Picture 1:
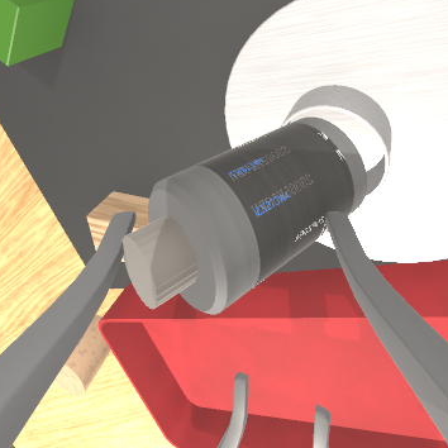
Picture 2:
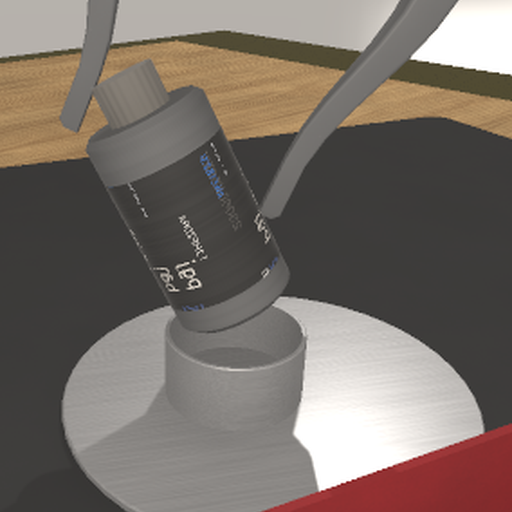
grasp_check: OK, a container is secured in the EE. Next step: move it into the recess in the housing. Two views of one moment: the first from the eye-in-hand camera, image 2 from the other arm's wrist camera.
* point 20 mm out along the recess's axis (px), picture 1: (318, 187)
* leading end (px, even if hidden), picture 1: (325, 163)
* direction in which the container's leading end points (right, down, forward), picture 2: [0.44, 0.83, 0.34]
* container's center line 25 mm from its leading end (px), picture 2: (202, 233)
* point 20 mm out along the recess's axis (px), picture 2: (238, 272)
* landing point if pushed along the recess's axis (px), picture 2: (235, 325)
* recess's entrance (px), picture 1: (328, 157)
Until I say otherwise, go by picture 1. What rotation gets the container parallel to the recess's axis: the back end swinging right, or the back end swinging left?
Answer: right
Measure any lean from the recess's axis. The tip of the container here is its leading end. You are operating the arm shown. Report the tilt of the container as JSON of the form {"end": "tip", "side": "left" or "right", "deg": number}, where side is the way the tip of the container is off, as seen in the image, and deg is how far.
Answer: {"end": "tip", "side": "right", "deg": 27}
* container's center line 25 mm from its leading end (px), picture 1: (279, 190)
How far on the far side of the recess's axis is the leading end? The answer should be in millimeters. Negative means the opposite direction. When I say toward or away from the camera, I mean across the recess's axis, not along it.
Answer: -2.7
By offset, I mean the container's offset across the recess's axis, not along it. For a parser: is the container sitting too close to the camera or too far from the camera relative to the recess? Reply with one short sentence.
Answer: It is too close to the camera.
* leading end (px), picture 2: (236, 300)
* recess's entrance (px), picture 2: (235, 330)
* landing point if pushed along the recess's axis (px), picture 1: (329, 151)
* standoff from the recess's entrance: 8.9 mm
